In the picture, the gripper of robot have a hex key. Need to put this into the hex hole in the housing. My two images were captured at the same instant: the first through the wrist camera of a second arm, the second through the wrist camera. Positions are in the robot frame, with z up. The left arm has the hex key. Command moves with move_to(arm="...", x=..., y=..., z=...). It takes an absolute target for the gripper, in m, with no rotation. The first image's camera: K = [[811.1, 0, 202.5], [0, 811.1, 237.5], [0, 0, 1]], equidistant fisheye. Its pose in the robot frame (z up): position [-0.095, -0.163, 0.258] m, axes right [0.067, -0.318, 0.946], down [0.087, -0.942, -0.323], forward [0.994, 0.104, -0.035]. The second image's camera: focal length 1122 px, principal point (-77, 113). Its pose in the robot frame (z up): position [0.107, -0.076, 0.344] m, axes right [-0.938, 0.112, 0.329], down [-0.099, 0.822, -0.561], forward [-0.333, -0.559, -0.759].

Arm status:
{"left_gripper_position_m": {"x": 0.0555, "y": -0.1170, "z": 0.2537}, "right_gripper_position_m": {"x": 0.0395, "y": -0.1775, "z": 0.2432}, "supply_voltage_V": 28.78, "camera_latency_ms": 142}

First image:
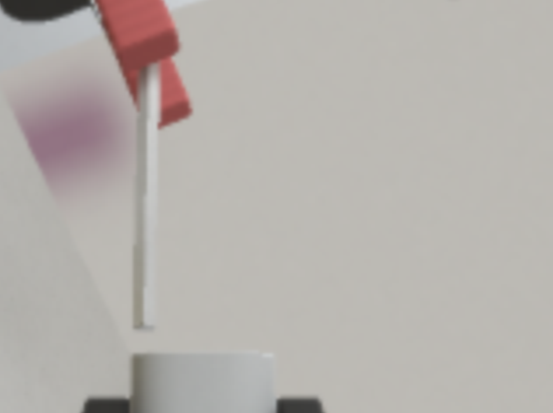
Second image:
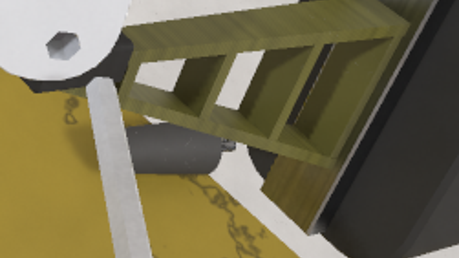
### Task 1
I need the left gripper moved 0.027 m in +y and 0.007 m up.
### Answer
move_to(arm="left", x=0.0555, y=-0.0900, z=0.2607)
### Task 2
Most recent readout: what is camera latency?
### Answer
142 ms
